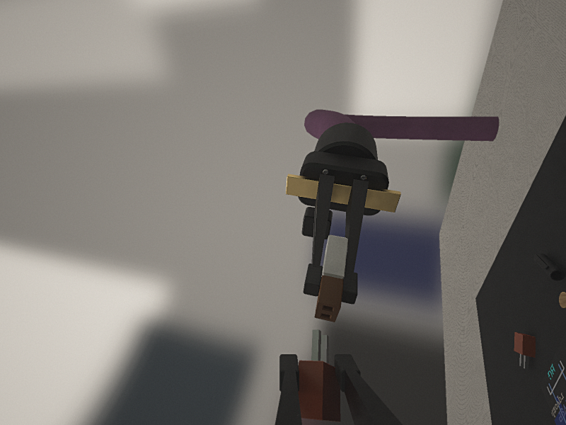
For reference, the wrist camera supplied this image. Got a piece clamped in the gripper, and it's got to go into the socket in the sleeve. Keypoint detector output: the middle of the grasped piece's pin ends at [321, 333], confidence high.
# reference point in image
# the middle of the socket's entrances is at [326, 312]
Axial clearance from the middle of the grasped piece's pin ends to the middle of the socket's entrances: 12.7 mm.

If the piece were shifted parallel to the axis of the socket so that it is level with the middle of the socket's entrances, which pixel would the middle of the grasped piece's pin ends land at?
[324, 311]
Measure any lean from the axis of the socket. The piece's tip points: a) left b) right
a
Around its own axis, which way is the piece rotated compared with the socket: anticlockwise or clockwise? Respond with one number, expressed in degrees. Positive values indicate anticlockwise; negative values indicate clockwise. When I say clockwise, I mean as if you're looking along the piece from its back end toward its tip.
27
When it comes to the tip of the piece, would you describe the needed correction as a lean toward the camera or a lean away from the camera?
Away
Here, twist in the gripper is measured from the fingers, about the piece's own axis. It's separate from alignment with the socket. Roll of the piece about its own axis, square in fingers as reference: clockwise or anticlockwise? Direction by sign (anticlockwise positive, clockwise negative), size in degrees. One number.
28
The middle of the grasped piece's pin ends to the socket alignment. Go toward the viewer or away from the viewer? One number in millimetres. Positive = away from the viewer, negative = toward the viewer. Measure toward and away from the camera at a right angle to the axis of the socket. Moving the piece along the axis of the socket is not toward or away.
1.6
